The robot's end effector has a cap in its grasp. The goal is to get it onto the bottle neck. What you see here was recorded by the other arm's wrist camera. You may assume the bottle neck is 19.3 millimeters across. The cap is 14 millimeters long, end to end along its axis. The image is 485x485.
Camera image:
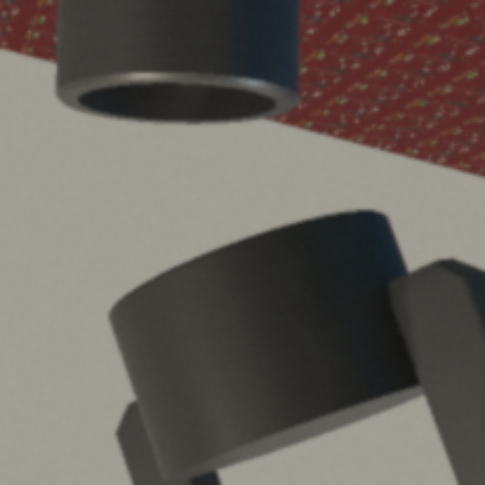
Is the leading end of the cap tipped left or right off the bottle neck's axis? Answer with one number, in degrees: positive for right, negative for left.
-20
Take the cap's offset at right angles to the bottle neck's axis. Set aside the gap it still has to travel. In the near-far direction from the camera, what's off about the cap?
It's too far from the camera.
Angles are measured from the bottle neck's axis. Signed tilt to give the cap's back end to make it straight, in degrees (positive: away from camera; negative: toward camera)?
+7°
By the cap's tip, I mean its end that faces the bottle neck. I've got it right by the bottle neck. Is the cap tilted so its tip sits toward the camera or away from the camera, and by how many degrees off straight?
Tip away from the camera, 7°
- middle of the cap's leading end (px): (247, 267)
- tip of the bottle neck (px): (177, 103)
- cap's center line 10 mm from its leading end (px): (288, 381)
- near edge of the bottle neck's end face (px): (174, 77)
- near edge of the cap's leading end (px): (245, 237)
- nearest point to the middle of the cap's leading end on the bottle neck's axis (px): (173, 261)
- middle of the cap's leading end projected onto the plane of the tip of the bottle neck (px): (250, 114)
